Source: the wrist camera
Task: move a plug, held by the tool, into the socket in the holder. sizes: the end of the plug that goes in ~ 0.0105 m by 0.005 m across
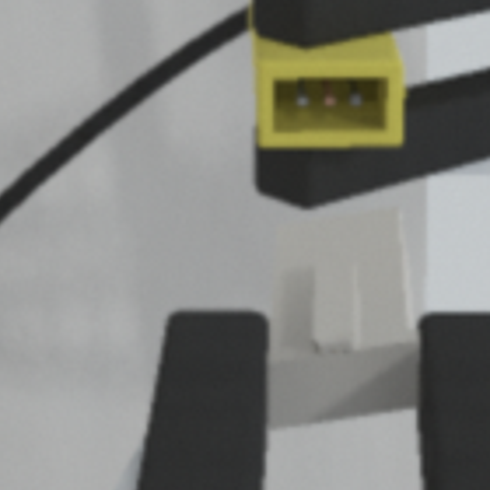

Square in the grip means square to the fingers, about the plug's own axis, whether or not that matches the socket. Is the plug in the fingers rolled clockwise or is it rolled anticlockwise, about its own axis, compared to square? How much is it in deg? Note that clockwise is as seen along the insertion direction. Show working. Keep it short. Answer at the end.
Across its leading end, its midline runs from (282, 250) to (403, 231)
Square in the fingers, that would run from (281, 240) to (403, 241)
So it's rolled about 10° anticlockwise
Answer: 10° anticlockwise

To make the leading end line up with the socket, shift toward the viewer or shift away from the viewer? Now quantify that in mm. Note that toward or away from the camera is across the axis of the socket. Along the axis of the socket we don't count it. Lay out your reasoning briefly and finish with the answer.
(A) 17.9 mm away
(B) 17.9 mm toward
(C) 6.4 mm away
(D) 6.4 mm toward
Leading end at (342, 240), socket at (330, 104)
Gap along the axis ≈ 20.3 mm
Pushed straight in, it lands at (330, 171)
Its miss has a component of 65.3 px away from the viewer
Scale that way ≈ 10.22 px/mm
Offset = 65.3 / 10.22 = 6.4 mm
Answer: D

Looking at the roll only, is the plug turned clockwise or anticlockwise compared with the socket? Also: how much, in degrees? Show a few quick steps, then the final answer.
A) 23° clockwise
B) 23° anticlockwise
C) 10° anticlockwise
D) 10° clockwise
Across its leading end, its midline runs from (282, 250) to (403, 231)
Matched to the socket, that would run from (281, 240) to (403, 241)
So it's rolled about 10° anticlockwise
Answer: C

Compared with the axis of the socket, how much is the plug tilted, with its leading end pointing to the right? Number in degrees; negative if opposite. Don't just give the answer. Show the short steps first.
Leading end at (342, 240)
20 mm back along its center line: (343, 343)
If it were straight, that would be at (357, 326)
The difference has a component of 17.2 px to the left
At about 13.1 px/mm, that's 17.2 / 13.1 = 1.3 mm
Its rear end leans asin(1.3 / 20) = 4° that way, so its leading end points to the right
Answer: +4

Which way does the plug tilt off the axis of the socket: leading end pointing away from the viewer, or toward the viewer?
Toward

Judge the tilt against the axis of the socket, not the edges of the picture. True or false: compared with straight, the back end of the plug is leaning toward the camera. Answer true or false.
false

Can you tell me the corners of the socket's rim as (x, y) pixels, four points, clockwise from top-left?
(273, 77), (387, 77), (387, 131), (273, 132)

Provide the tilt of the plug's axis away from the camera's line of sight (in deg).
23

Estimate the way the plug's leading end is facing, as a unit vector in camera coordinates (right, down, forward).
[-0.03, -0.44, 0.90]
